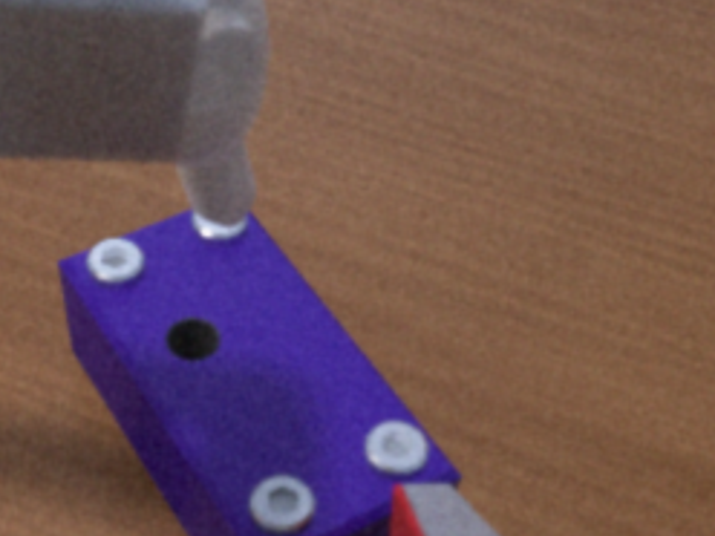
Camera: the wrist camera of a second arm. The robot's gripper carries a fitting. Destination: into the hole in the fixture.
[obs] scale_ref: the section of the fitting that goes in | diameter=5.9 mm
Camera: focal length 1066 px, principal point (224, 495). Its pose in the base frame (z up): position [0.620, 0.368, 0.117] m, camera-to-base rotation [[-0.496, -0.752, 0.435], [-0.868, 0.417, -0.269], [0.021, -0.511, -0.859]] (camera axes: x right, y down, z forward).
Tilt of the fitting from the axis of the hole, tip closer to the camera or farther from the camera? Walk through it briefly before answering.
Tip at (230, 216)
10 mm back along its center line: (208, 148)
If it were straight, that would be at (233, 127)
The difference has a component of 17.4 px closer to the camera
At about 8.42 px/mm, that's 17.4 / 8.42 = 2.1 mm
Its upper end leans asin(2.1 / 10) = 12° that way, so its tip points farther from the camera
=> Farther
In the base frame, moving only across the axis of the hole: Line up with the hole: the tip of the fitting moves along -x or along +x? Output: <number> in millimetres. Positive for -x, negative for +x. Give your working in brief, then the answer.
Move right ≈ -3.7 mm, along [-0.50, -0.87, 0.00]
Move farther from the camera ≈ 9.1 mm, along [0.87, -0.50, 0.00]
x: -3.7 × -0.5 + 9.1 × 0.87 = 9.8 mm
=> -9.8
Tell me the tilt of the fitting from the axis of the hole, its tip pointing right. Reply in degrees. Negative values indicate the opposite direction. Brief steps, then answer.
Tip at (230, 216)
10 mm back along its center line: (208, 148)
If it were straight, that would be at (233, 127)
The difference has a component of 24.8 px left
At about 12.24 px/mm, that's 24.8 / 12.24 = 2.0 mm
Its upper end leans asin(2.0 / 10) = 12° that way, so its tip points right
=> 12
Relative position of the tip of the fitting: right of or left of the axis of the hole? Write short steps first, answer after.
Tip at (230, 216), hole at (193, 339)
Gap along the axis ≈ 28.7 mm
Pushed straight in, it lands at (224, 402)
Its miss has a component of 31.7 px right
Scale that way ≈ 8.67 px/mm
Offset = 31.7 / 8.67 = 3.7 mm
=> Right
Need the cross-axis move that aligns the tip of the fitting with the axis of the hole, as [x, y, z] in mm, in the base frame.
[9.8, -1.4, 0.0]
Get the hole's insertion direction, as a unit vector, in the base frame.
[0.00, 0.00, -1.00]
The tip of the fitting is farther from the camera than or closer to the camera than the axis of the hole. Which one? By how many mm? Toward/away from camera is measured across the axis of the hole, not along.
Closer, 9.1 mm
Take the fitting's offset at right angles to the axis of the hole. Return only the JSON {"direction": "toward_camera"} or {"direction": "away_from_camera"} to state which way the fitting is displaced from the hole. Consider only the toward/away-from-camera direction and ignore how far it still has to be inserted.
{"direction": "toward_camera"}
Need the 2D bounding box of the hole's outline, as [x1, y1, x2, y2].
[167, 318, 219, 359]
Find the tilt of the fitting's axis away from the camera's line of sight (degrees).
35 degrees
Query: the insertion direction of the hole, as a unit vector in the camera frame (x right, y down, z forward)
[-0.02, 0.51, 0.86]
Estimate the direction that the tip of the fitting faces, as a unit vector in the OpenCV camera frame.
[0.18, 0.31, 0.93]
